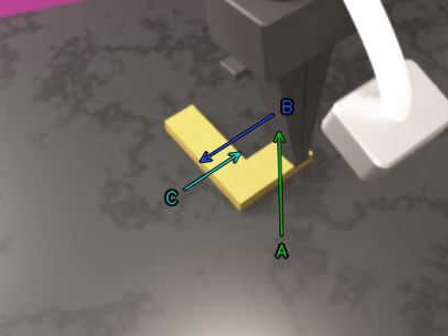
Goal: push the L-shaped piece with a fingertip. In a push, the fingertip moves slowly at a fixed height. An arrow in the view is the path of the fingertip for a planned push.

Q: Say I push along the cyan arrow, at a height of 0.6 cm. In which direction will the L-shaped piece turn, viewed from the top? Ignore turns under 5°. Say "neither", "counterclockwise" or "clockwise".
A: neither
